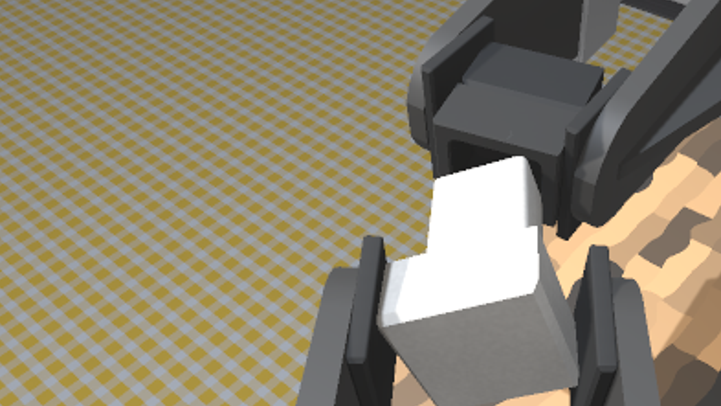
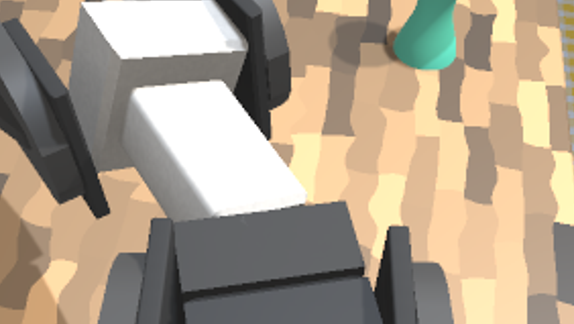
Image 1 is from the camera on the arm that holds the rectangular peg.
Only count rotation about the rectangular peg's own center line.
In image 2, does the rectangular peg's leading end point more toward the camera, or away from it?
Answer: toward
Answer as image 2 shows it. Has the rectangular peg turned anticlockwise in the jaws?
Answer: no
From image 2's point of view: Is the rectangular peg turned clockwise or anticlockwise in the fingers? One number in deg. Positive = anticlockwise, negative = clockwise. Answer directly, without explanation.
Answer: -21
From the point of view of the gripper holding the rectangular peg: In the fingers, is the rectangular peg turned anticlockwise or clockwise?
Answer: anticlockwise
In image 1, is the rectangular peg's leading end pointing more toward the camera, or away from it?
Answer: away
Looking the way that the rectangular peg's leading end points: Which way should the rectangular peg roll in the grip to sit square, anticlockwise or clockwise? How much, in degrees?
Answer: clockwise, 21°
